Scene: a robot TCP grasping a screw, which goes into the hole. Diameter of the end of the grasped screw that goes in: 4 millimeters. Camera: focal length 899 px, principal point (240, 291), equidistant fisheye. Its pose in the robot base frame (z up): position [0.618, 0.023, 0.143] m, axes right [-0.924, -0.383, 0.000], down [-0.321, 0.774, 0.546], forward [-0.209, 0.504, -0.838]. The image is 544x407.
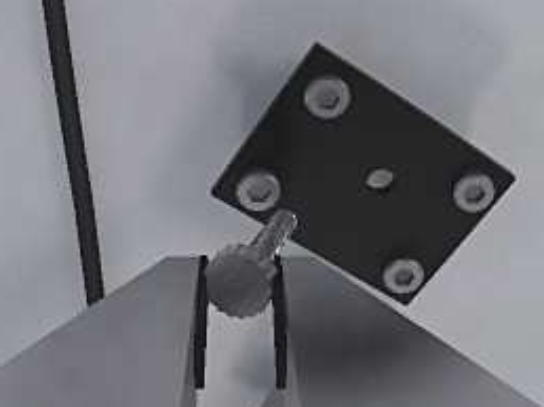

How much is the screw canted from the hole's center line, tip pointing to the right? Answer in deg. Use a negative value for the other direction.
16
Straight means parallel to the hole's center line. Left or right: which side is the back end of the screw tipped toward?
Left
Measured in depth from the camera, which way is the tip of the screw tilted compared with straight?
Away from the camera
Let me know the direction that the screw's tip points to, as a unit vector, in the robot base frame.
[-0.32, -0.02, -0.95]
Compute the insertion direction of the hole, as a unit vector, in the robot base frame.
[0.00, 0.00, -1.00]
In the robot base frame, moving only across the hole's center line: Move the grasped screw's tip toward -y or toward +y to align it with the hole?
-y
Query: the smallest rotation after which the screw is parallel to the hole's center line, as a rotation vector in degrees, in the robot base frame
[1, -19, 0]
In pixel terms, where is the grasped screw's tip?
(284, 220)
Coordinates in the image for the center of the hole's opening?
(381, 182)
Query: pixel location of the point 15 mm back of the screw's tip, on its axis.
(256, 259)
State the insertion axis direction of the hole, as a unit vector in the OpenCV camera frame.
[0.00, -0.55, 0.84]
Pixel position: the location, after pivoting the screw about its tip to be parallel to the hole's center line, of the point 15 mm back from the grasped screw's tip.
(289, 272)
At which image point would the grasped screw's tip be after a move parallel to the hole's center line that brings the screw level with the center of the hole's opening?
(283, 200)
